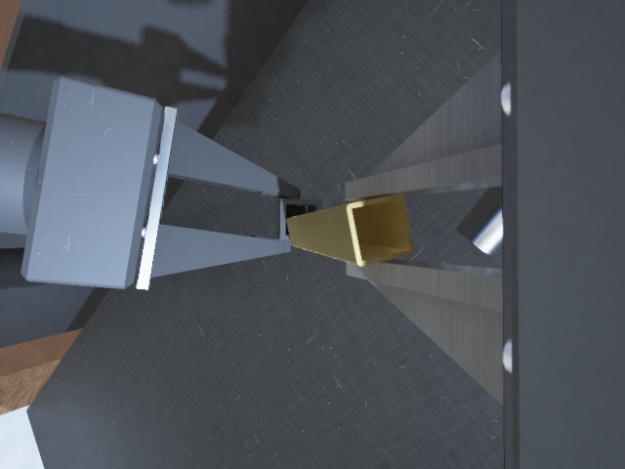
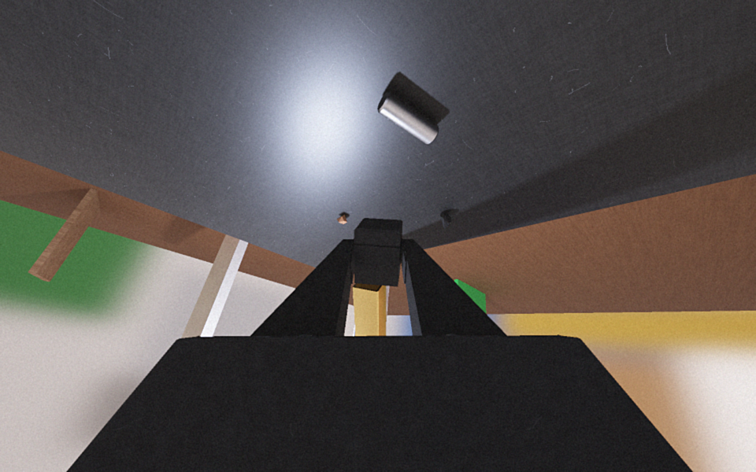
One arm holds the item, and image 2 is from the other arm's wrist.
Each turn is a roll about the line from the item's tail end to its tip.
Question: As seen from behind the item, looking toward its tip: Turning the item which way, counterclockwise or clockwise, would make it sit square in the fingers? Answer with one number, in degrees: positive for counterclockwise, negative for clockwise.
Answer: -11

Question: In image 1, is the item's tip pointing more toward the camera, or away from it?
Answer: away

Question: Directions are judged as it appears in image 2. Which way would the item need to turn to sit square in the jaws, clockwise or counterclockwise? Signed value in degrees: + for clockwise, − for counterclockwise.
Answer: -11

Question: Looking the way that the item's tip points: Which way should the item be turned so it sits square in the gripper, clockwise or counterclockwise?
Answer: clockwise
